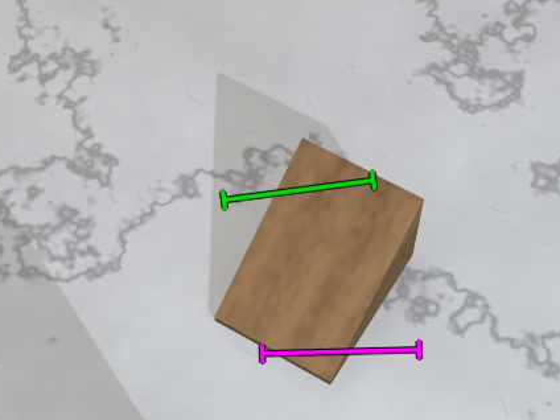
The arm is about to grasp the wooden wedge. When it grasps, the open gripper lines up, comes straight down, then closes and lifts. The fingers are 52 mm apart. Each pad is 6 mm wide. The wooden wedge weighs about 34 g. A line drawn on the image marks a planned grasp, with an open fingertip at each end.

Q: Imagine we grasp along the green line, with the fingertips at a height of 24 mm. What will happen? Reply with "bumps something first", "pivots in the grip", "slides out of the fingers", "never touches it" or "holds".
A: slides out of the fingers
